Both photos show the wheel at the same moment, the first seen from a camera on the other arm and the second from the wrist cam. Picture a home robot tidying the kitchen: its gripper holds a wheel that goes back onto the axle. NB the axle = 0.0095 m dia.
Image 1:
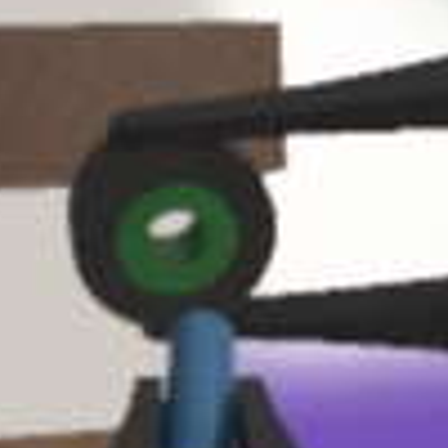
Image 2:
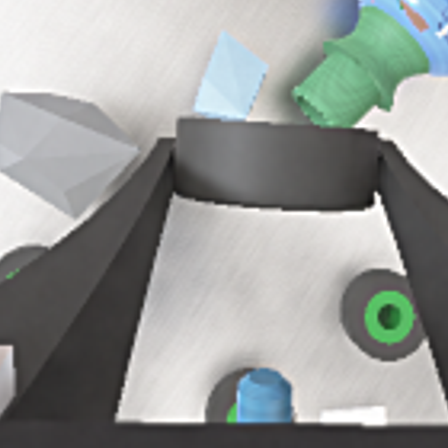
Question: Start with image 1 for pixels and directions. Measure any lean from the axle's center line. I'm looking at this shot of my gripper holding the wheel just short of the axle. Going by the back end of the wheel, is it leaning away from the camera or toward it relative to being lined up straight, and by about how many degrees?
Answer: Away from the camera, 5°

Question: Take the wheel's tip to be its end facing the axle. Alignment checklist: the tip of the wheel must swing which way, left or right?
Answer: left

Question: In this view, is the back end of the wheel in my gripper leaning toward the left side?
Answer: Yes

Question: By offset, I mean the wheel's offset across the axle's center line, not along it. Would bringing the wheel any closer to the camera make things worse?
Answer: No

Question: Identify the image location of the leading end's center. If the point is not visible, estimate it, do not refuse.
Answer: (177, 240)

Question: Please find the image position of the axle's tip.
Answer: (202, 332)

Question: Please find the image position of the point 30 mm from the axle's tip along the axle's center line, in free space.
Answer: (205, 232)

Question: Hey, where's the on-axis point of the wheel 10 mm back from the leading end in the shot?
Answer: (168, 216)

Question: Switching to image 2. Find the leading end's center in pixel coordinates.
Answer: (273, 199)

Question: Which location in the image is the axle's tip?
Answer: (265, 376)

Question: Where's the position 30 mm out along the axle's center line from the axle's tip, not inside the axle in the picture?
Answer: (268, 206)

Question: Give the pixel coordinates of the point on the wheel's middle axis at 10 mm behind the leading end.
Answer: (276, 142)

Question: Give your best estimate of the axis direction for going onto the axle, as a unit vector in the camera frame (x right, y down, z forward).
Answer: [-0.02, 1.00, 0.08]

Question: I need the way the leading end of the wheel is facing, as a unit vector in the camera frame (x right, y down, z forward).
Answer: [-0.07, 0.99, -0.11]

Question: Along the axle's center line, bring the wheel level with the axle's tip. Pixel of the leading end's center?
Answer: (270, 362)

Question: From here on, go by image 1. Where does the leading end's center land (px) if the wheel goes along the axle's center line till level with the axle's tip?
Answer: (169, 340)
